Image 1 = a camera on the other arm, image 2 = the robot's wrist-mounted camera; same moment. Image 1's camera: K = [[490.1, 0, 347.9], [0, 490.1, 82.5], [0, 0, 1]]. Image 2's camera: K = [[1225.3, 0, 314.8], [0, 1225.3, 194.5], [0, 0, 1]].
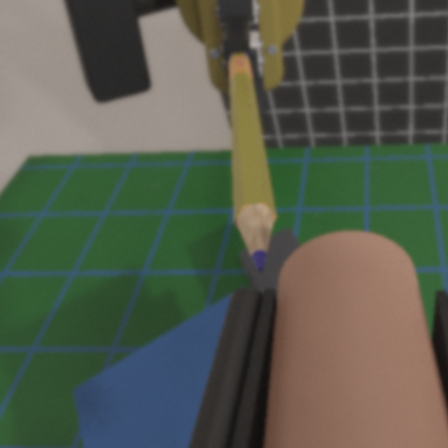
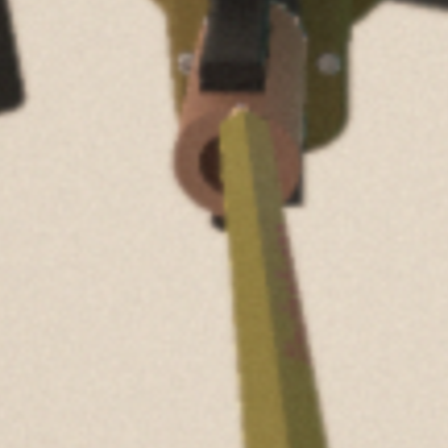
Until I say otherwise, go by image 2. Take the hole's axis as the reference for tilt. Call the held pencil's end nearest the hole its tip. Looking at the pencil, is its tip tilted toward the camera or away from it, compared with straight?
away
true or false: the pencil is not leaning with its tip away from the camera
false
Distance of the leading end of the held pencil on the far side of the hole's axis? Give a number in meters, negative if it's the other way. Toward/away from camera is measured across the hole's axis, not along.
-0.0136
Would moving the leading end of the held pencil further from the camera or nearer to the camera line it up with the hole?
Further
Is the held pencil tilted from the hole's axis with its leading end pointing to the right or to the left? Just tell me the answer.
Left
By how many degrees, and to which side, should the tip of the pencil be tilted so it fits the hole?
5° to the right
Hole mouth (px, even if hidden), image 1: (347, 284)
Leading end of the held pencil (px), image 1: (260, 269)
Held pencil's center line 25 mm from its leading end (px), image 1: (252, 189)
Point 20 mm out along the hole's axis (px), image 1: (341, 198)
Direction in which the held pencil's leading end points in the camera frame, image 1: [0.23, 0.31, -0.92]
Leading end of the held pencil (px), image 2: (240, 105)
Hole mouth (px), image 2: (236, 165)
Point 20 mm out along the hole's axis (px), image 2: (226, 236)
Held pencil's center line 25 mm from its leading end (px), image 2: (247, 163)
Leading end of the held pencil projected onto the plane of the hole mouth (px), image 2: (242, 88)
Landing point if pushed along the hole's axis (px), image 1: (256, 297)
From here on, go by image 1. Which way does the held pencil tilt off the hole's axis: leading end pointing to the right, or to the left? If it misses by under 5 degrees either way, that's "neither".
Right
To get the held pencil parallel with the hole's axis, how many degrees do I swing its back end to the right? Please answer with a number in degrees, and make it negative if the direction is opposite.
10
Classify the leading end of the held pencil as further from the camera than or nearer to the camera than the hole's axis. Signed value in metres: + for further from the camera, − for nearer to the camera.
0.0026
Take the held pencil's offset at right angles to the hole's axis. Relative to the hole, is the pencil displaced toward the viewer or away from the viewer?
Away from the viewer
